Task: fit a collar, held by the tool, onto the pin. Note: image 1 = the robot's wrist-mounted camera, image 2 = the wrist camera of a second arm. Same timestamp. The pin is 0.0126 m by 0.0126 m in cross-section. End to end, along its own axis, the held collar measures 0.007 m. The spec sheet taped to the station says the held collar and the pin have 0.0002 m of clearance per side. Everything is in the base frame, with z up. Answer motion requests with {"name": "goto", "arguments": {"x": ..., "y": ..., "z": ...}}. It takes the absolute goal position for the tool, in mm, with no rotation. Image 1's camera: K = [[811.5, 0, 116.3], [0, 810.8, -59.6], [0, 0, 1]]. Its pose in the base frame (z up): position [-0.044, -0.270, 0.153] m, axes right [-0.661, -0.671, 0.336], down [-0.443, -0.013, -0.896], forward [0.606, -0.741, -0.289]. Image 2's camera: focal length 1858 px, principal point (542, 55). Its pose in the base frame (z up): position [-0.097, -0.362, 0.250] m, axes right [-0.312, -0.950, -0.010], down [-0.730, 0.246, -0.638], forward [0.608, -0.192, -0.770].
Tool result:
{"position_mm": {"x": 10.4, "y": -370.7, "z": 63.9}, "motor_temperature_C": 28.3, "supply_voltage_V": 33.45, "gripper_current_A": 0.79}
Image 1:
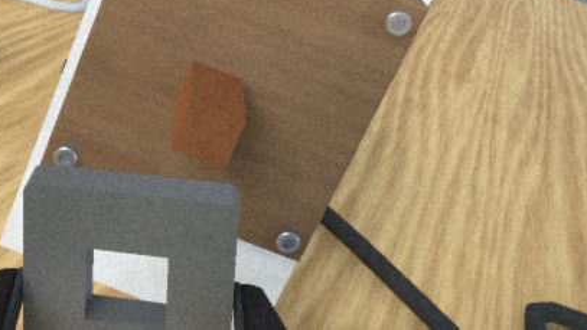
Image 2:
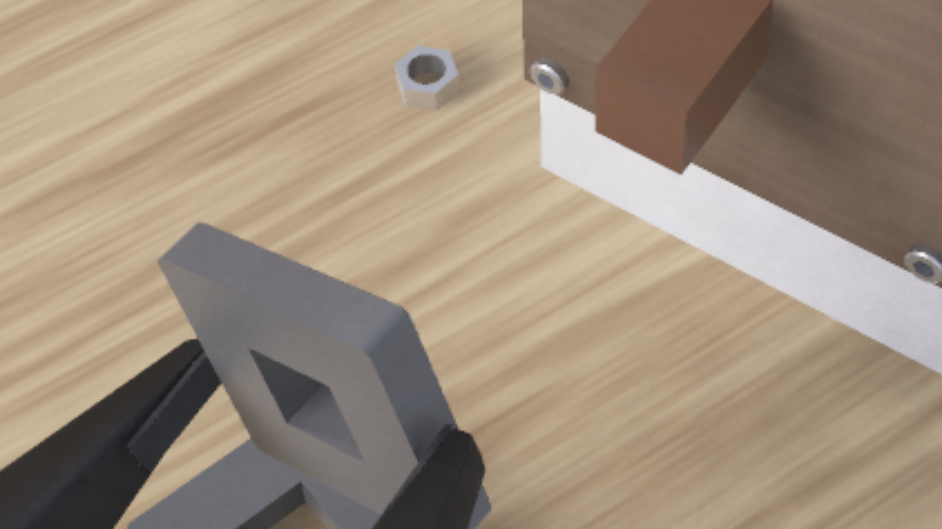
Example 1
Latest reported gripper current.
0.79 A
